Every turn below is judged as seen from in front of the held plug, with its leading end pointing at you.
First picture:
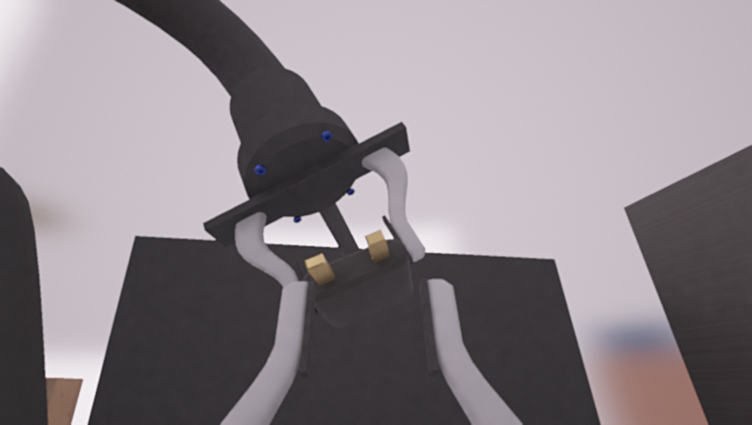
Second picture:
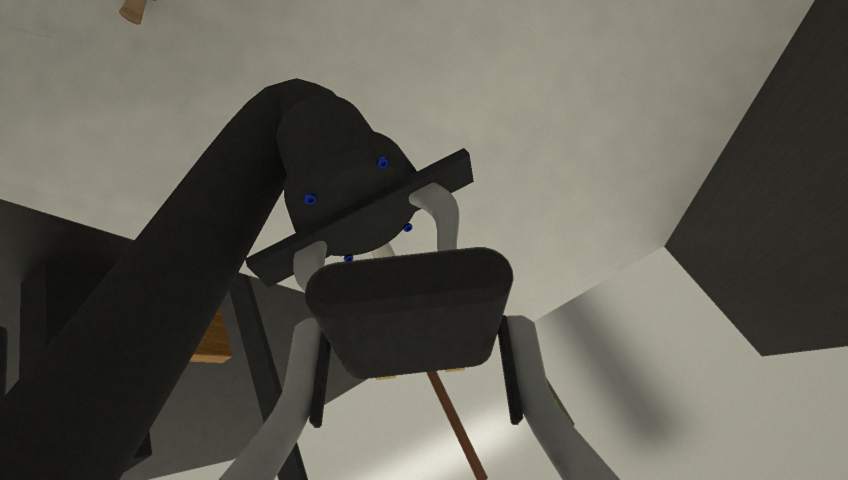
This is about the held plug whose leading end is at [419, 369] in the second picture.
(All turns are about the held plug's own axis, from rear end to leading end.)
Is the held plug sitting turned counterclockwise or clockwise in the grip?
Clockwise
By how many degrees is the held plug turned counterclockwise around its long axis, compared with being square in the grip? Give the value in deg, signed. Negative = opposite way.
-5
